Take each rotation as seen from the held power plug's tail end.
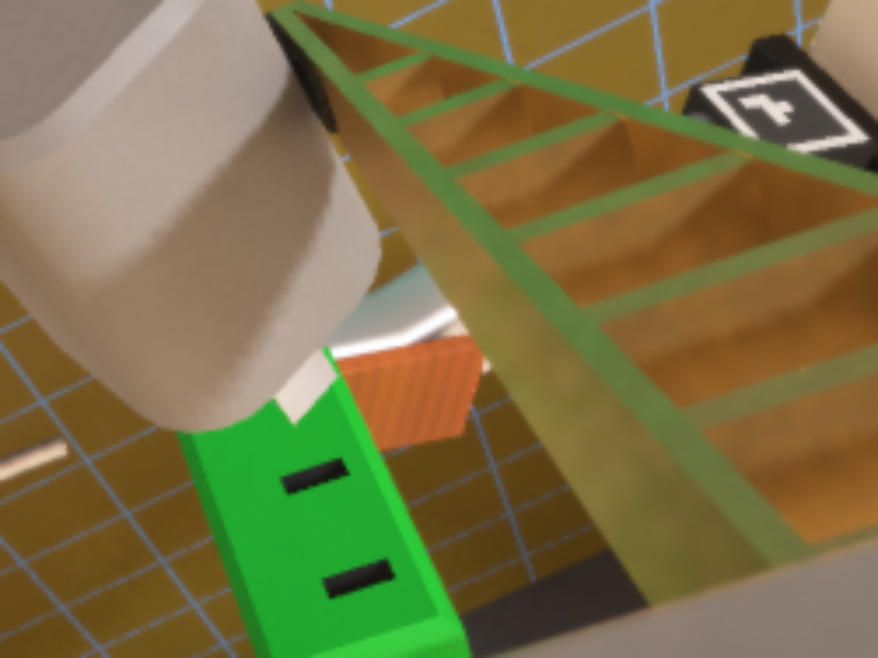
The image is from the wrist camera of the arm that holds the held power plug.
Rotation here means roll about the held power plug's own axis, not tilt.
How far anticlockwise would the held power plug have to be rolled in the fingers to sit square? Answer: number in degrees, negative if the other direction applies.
-27
